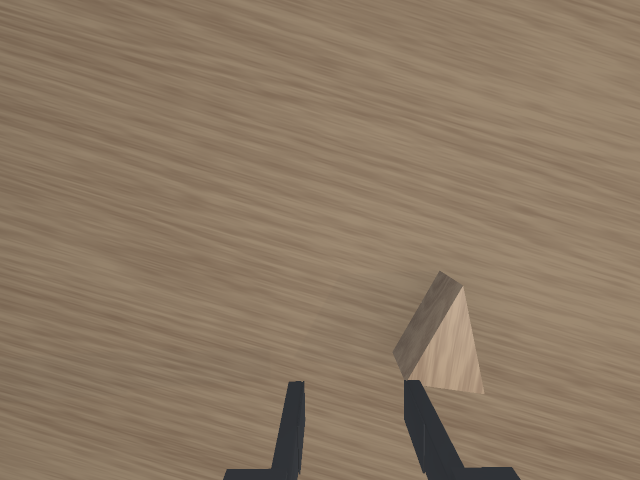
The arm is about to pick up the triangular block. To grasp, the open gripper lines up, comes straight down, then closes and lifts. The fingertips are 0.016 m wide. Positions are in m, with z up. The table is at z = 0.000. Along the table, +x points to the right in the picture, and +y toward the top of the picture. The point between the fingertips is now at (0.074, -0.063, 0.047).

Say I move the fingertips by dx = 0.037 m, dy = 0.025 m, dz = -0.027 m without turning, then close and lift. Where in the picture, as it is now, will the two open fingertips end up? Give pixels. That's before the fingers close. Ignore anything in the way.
(390, 318) and (477, 317)

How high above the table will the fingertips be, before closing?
0.020 m

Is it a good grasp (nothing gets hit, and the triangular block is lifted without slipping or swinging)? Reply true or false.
true

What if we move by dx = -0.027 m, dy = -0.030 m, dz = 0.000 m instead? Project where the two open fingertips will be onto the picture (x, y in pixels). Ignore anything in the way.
(238, 471) and (335, 470)

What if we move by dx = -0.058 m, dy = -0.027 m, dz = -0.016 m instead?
(175, 442) and (263, 441)

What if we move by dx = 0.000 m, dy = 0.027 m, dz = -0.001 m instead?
(304, 332) and (405, 331)

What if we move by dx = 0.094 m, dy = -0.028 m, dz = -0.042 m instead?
(499, 416) and (578, 415)
